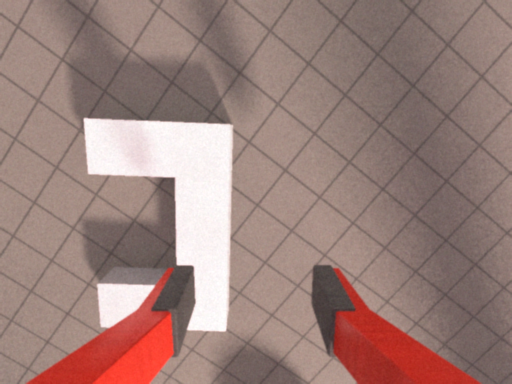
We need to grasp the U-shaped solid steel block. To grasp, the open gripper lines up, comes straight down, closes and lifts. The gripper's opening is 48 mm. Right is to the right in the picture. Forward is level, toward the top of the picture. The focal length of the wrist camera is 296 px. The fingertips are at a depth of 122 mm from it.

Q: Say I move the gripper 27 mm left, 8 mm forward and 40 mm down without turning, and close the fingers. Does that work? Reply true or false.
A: true

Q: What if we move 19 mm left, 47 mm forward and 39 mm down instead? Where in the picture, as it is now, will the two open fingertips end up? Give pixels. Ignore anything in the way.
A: (168, 159) and (263, 160)

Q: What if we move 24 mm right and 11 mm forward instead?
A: (254, 260) and (372, 260)

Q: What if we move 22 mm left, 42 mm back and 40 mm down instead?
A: (174, 315) and (258, 314)

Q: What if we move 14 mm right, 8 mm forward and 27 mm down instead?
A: (233, 241) and (330, 241)
